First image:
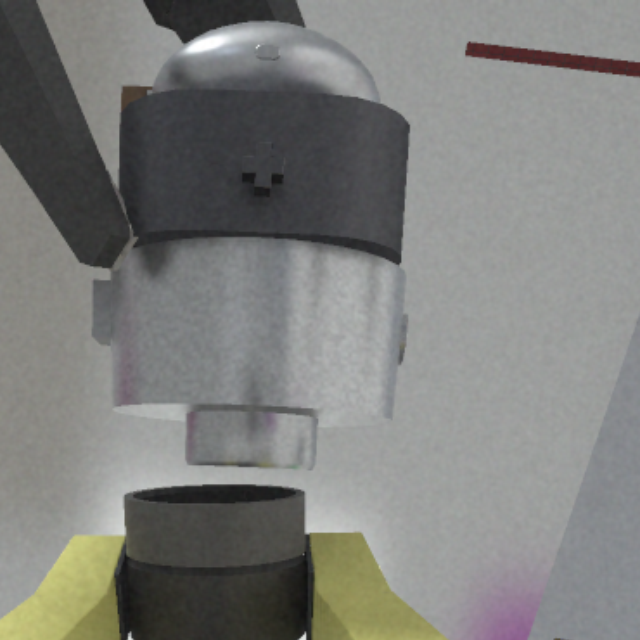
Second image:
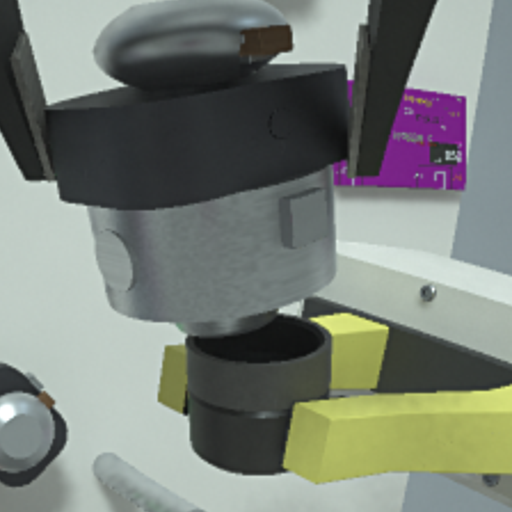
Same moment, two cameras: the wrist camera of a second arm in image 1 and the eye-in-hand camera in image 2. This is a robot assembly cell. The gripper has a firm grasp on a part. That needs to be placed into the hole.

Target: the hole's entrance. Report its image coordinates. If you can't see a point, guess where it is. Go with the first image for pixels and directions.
[214, 493]

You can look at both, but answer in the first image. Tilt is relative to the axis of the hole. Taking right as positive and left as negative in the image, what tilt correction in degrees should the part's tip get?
3°

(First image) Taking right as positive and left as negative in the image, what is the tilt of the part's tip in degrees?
-3°

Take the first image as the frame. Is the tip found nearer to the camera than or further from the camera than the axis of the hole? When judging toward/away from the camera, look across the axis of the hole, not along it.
Further

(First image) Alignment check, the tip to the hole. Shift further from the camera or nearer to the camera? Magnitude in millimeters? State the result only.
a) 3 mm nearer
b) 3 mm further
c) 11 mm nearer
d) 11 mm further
a

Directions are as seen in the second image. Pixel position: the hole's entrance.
[258, 336]

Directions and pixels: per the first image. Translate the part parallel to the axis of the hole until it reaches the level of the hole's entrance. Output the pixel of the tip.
[250, 490]

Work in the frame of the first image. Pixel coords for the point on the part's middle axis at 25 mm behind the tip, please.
[256, 307]

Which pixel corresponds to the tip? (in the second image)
[226, 316]

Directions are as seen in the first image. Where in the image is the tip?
[249, 468]

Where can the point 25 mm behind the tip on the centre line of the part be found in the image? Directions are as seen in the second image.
[210, 193]

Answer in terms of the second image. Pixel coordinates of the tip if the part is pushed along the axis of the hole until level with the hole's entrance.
[227, 333]

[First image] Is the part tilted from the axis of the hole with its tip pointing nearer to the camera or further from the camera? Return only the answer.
Nearer

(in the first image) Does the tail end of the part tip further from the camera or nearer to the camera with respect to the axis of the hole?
Further

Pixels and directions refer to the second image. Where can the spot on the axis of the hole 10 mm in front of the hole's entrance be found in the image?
[258, 288]

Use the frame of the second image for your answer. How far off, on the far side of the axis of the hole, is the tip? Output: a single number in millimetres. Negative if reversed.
2
